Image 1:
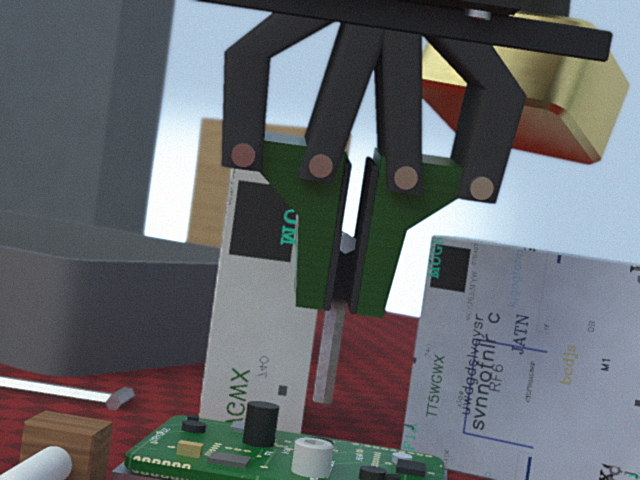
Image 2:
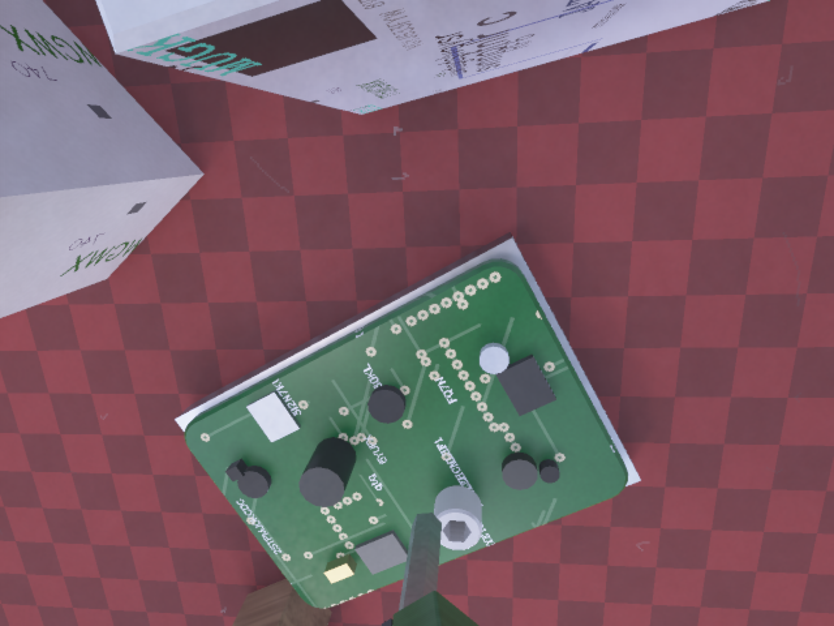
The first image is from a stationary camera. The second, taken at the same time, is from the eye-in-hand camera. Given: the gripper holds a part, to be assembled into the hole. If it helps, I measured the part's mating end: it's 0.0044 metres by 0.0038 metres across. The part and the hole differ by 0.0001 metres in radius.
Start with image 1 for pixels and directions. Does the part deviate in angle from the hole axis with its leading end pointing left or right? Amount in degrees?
0 degrees

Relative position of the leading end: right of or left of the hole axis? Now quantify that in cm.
0.0 cm

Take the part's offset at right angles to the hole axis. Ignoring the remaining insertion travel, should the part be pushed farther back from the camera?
No.

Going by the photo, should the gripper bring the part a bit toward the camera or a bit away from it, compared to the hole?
A bit toward the camera, 8 mm.
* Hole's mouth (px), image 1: (314, 442)
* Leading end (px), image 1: (322, 402)
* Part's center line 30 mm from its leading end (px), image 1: (342, 261)
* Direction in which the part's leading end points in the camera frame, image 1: [-0.14, 0.99, 0.04]
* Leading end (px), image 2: (427, 523)
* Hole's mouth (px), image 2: (456, 531)
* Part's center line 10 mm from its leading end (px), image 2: (420, 577)
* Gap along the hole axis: 0.7 cm
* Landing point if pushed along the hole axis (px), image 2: (430, 493)
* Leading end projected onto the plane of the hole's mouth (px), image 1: (317, 434)
